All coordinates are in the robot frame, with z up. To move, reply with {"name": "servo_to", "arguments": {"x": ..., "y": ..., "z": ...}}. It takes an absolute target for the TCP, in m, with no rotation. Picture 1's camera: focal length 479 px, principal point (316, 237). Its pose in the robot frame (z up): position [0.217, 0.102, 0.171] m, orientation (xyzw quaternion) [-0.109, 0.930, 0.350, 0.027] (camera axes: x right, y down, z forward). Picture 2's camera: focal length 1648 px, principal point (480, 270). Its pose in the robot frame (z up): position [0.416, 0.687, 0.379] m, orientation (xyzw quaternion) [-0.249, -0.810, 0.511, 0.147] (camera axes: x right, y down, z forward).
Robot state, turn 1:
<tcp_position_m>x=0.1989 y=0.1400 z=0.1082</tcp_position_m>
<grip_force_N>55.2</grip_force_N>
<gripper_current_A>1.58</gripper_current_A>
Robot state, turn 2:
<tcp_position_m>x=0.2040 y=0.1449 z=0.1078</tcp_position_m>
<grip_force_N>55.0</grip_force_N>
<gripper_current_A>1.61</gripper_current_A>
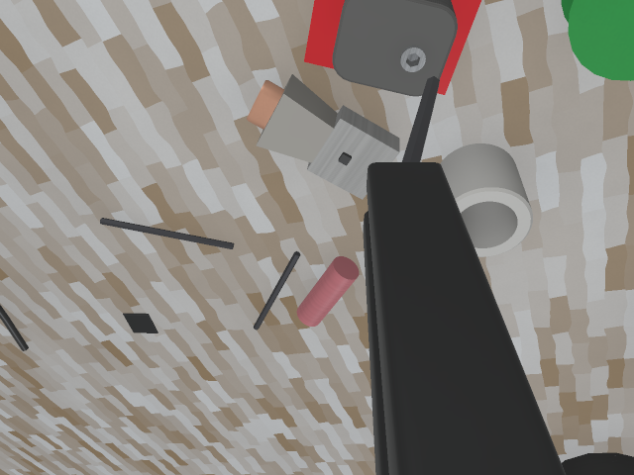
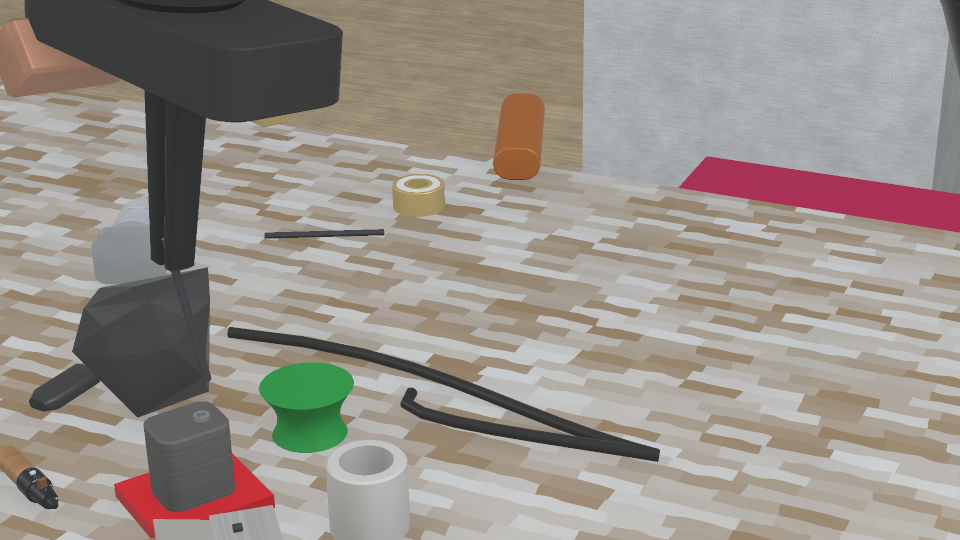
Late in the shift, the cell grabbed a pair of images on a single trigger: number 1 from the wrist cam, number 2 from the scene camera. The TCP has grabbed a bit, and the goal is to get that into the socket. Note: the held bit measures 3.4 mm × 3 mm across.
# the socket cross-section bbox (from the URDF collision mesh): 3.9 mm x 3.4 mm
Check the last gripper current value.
1.61 A
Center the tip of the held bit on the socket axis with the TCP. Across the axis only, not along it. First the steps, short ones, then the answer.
Now at x=0.2040 y=0.1449 z=0.1078
Move by x=0.0044 y=0.0007 z=0.0000
x: 0.2040 + 0.0044 = 0.2084
y: 0.1449 + 0.0007 = 0.1456
z: 0.1078 + 0.0000 = 0.1078
So: {"name": "servo_to", "arguments": {"x": 0.2084, "y": 0.1456, "z": 0.1078}}
